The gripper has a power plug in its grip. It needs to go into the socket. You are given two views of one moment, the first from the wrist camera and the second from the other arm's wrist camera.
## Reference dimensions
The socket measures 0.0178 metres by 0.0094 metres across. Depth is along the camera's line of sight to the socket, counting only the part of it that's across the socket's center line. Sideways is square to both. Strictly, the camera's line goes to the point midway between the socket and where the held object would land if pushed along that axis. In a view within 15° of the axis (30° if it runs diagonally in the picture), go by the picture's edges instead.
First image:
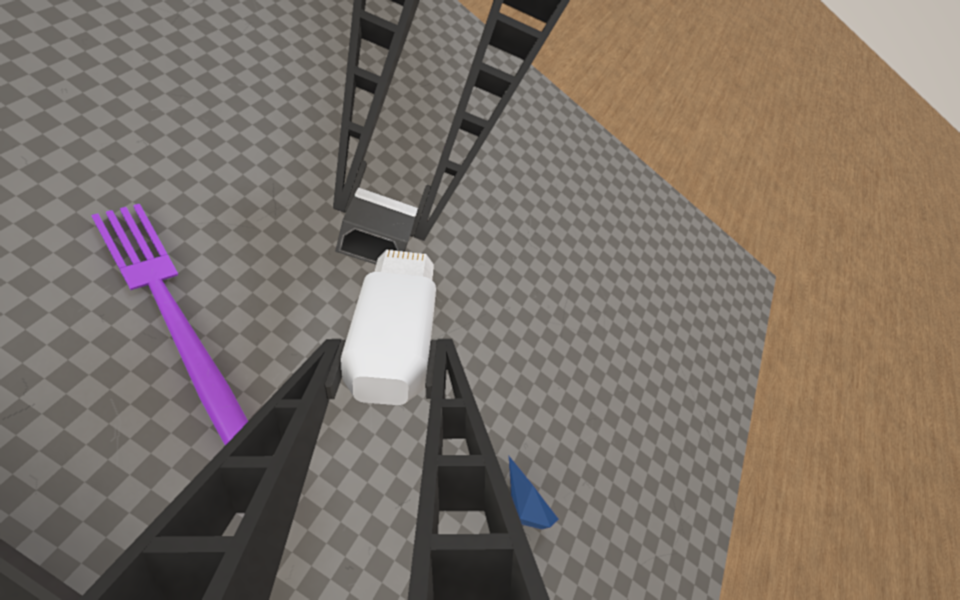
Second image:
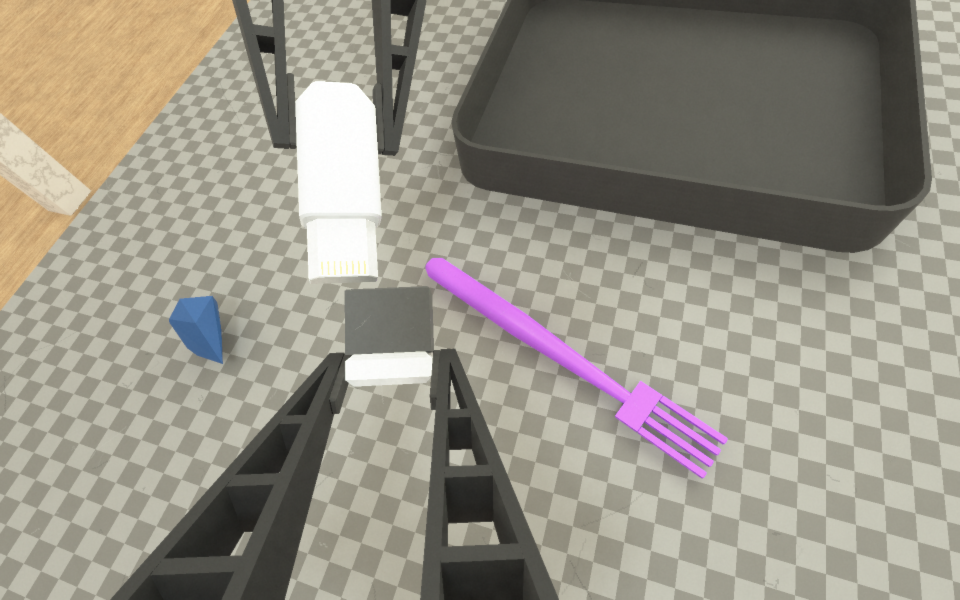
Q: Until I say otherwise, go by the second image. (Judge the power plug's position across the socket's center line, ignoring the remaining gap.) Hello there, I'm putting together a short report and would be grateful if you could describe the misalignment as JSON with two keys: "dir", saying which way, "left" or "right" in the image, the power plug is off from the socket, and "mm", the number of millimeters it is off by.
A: {"dir": "left", "mm": 12}
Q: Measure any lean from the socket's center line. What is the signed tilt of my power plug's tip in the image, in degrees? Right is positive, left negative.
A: 2°
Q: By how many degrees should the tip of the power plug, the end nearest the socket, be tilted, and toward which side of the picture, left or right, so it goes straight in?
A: 2° to the left
